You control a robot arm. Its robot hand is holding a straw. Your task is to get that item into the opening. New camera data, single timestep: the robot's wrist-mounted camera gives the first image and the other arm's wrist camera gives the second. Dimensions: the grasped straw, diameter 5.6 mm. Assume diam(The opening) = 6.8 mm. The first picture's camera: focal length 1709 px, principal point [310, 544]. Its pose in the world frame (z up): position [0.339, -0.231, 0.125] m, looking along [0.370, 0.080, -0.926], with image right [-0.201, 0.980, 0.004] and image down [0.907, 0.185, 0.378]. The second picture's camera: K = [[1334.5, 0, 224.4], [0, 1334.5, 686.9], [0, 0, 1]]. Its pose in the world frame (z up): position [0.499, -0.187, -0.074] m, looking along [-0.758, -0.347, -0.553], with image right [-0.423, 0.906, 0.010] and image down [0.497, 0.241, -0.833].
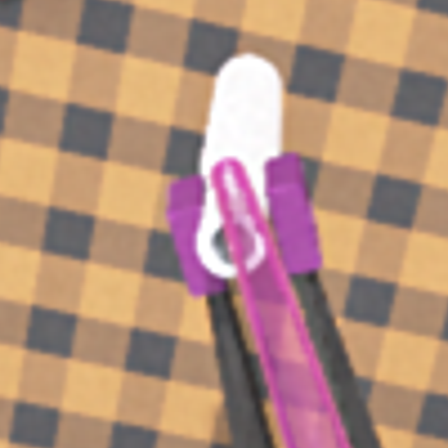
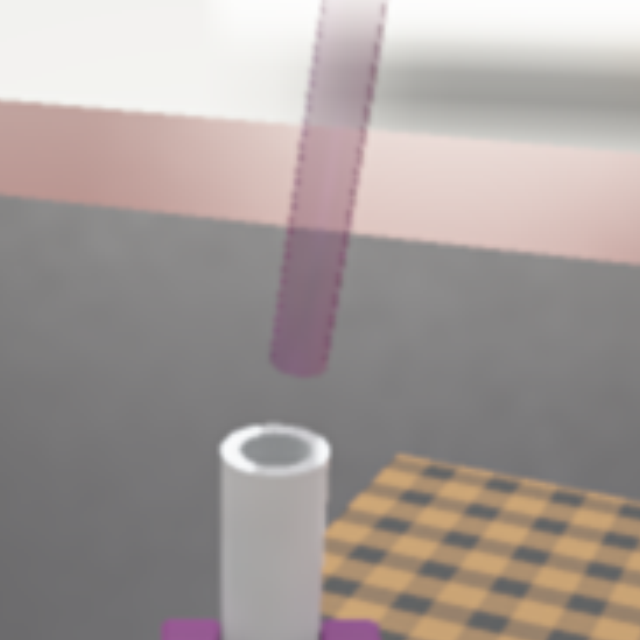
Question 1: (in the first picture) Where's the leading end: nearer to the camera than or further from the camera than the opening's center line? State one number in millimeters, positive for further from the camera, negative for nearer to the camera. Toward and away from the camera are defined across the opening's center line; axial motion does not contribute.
-10.9
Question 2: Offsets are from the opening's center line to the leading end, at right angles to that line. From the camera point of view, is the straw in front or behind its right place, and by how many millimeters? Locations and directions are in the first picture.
In front, 10.9 mm
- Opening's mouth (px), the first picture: [232, 244]
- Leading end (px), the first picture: [228, 175]
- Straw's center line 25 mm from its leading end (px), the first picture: [244, 224]
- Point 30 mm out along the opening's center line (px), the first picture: [225, 308]
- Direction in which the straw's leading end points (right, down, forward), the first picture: [-0.12, -0.44, 0.89]
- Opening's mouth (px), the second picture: [275, 449]
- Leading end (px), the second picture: [297, 363]
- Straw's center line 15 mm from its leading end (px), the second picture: [322, 207]
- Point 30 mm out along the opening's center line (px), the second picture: [284, 100]
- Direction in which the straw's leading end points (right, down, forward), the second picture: [-0.11, 0.77, 0.63]
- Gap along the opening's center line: 3.6 mm
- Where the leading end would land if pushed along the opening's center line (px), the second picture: [296, 398]
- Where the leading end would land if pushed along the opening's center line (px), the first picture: [229, 169]
